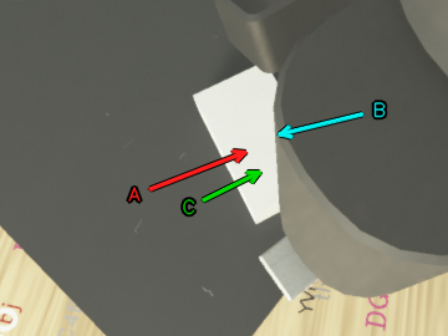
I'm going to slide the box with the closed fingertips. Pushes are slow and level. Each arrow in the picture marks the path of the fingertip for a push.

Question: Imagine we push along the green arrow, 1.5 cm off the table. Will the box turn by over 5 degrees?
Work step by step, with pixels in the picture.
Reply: The push goes from (203, 199) to (258, 172).
In the picture, it goes mostly right.
The center of mass is at (260, 140).
The push's line passes below the center of mass.
Pushing right, below the center of mass, turns it counterclockwise.
Answer: Yes.
